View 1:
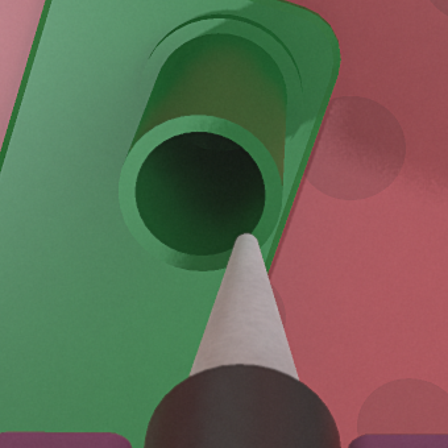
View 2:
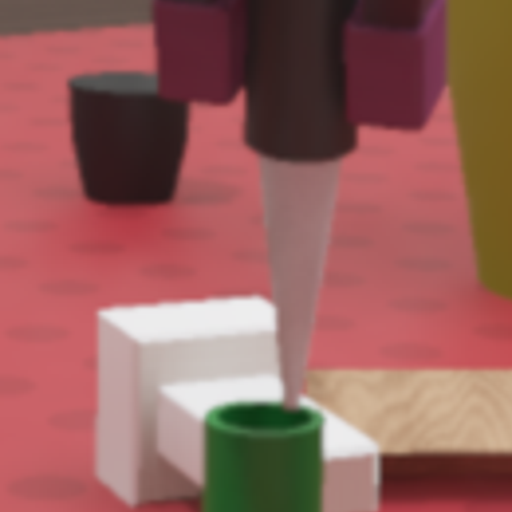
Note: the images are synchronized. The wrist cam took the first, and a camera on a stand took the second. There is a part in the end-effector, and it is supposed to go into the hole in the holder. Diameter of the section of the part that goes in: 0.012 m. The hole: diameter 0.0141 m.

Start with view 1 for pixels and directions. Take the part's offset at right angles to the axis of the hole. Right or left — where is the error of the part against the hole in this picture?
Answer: Right
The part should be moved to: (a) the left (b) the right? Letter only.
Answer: a
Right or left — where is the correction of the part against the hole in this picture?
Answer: Left
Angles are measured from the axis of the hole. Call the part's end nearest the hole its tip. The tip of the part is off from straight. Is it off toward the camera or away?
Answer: toward
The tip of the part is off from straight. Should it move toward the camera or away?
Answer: away
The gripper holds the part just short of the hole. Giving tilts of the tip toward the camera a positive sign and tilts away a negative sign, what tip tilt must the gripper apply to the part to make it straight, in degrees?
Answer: -4°
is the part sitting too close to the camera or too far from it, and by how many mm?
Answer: too far from the camera, 3 mm
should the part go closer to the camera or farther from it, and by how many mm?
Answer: closer to the camera, 3 mm
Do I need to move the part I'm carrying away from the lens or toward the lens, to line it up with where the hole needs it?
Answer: I need to move it toward the lens.
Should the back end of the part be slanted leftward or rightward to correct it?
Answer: It should be slanted leftward.
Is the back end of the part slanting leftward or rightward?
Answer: It slants rightward.
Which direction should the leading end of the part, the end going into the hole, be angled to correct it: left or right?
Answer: right
